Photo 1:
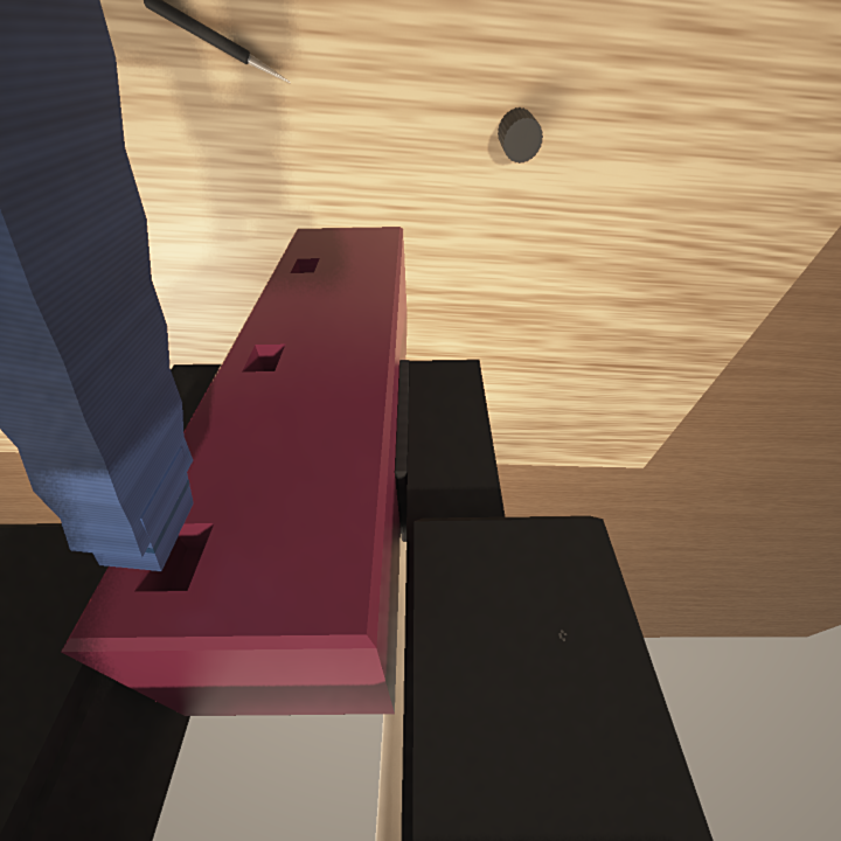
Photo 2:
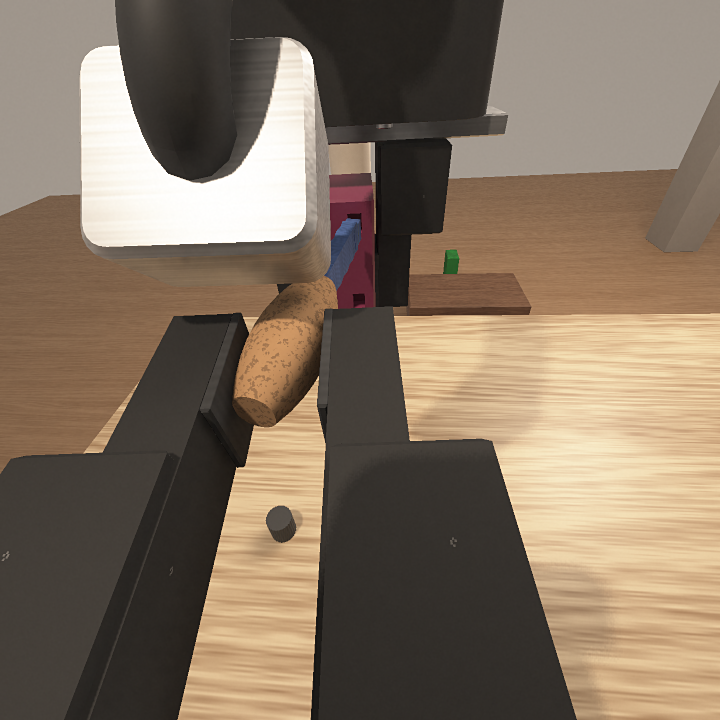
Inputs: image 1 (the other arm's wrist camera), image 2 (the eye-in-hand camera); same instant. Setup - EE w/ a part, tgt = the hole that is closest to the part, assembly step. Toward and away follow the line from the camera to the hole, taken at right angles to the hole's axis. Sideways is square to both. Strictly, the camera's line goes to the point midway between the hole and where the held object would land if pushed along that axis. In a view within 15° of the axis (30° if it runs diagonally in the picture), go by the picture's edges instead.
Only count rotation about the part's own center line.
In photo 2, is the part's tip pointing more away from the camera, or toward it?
away

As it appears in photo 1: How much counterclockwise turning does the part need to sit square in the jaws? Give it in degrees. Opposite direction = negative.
-0.2
